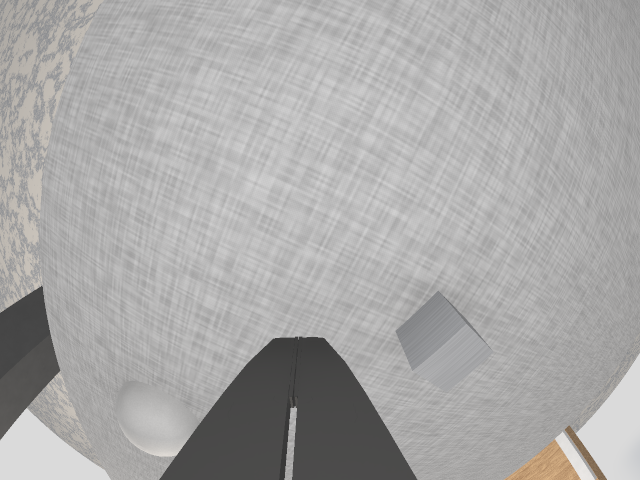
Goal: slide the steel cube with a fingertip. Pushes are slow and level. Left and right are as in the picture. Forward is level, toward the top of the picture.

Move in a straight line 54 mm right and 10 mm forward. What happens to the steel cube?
It slides, and turns clockwise by about 30° (seen from above).

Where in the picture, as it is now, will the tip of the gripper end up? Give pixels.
(460, 308)

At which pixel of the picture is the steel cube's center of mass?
(443, 342)

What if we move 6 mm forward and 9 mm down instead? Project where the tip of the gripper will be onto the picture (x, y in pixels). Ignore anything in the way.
(300, 313)

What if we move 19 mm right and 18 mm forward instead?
(361, 294)
